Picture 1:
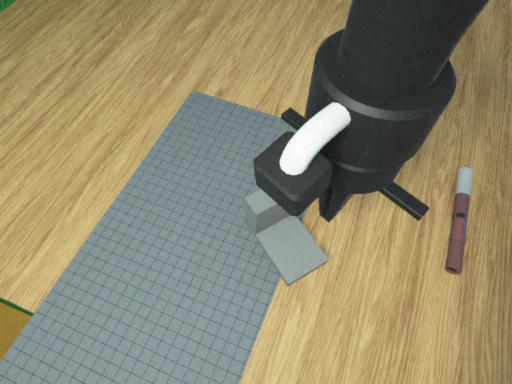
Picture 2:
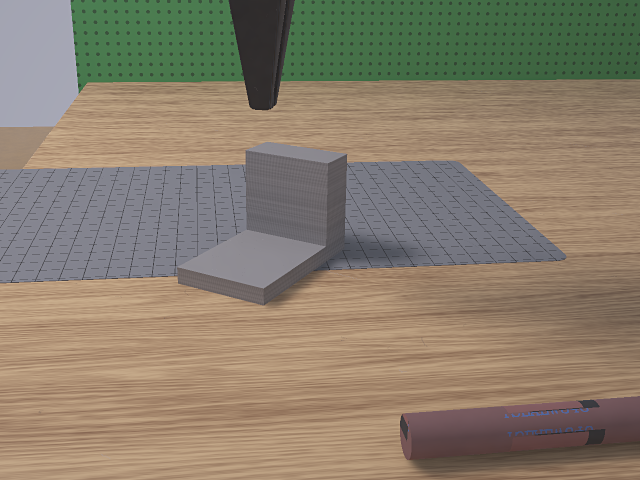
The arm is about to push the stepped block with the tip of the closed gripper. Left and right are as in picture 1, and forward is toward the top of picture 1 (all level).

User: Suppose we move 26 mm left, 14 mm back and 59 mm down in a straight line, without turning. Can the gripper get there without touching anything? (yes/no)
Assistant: yes
